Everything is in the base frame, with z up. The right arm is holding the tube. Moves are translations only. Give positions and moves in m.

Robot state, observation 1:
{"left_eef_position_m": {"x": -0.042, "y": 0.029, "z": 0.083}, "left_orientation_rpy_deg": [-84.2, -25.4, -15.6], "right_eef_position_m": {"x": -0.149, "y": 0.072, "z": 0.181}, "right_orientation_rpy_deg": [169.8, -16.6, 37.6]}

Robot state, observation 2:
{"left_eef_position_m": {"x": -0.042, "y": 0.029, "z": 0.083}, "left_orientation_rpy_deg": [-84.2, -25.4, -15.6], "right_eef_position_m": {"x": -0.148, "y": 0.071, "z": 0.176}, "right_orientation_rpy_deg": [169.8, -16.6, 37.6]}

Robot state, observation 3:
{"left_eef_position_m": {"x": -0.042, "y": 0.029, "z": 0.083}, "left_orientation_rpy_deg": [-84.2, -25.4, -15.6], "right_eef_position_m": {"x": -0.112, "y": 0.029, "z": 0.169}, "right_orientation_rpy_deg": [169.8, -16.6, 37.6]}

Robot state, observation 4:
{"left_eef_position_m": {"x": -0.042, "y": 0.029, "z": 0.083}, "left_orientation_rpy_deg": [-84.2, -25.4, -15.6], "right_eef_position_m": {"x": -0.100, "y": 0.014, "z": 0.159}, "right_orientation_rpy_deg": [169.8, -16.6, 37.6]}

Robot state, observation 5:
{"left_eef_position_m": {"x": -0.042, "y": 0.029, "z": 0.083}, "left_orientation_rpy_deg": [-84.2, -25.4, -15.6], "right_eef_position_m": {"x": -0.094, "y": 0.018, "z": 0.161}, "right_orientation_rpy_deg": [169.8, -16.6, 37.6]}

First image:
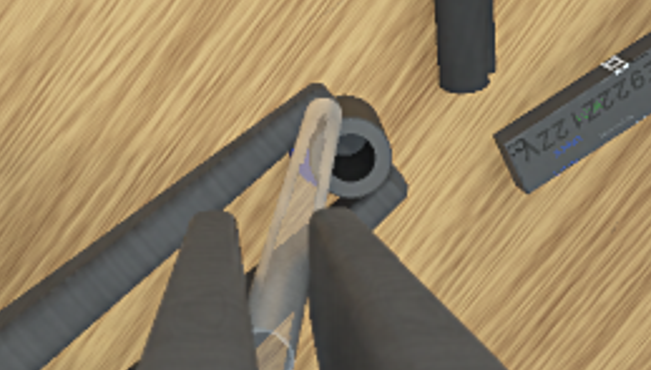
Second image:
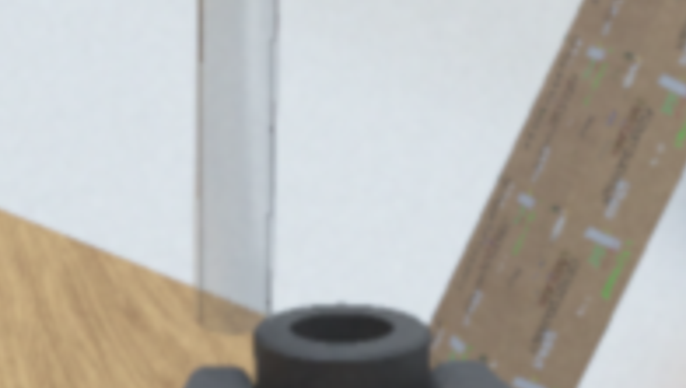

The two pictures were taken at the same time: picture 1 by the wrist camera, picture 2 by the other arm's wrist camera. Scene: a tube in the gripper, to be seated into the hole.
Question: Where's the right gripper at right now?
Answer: {"x": -0.094, "y": 0.018, "z": 0.161}

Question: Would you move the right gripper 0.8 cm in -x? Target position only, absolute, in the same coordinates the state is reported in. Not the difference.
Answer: {"x": -0.102, "y": 0.018, "z": 0.161}
